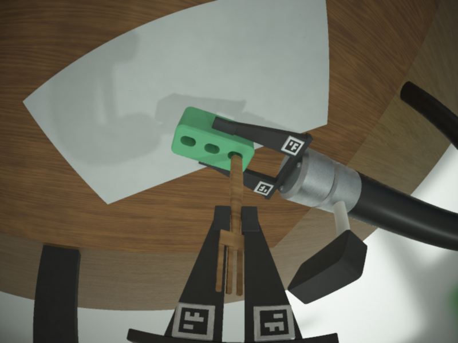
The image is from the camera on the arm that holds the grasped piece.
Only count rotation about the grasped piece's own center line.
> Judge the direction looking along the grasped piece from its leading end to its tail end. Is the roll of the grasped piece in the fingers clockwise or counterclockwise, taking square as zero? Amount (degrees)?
21 deg counterclockwise
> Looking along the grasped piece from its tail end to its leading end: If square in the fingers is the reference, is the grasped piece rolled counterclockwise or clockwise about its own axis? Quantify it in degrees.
21 deg clockwise
